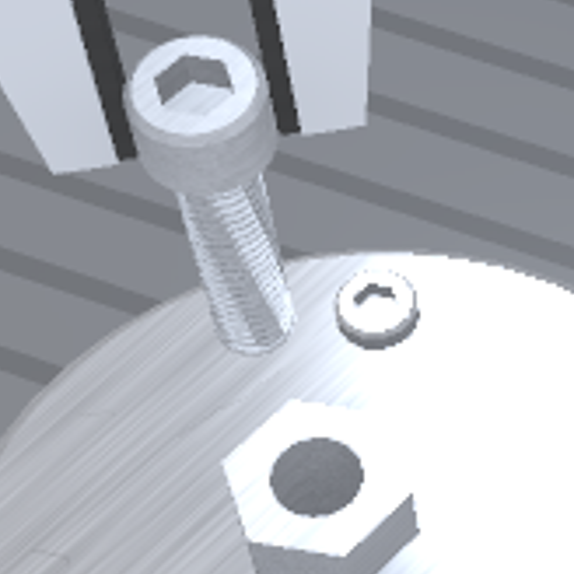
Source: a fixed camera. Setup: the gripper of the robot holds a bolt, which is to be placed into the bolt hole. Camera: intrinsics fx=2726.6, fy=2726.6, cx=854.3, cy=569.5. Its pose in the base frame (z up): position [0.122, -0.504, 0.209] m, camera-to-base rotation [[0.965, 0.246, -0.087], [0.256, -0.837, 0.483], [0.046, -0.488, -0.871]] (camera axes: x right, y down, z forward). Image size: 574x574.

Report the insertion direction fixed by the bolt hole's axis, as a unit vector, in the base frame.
[0.00, 0.00, -1.00]

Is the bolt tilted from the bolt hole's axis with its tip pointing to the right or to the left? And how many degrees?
0 degrees

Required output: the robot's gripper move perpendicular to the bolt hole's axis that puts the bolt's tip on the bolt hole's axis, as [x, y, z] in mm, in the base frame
[6.6, -7.3, 0.0]

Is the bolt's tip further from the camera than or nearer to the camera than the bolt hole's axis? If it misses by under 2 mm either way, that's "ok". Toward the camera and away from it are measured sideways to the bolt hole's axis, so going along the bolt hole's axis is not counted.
further

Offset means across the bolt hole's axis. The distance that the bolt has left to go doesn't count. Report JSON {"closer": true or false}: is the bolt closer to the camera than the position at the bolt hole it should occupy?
{"closer": false}

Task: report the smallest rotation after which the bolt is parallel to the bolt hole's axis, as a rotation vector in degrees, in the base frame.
[0, 0, 0]

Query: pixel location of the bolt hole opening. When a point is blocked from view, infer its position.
(317,476)

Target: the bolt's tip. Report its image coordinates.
(255,324)

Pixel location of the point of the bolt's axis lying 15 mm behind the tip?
(223,201)

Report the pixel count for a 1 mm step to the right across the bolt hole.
13.6

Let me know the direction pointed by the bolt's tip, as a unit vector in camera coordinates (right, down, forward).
[-0.05, 0.49, 0.87]

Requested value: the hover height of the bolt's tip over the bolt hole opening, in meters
0.0071

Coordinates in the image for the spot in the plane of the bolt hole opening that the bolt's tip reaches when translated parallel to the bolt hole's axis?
(268,377)

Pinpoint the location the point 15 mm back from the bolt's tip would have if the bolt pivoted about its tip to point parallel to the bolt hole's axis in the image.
(223,201)
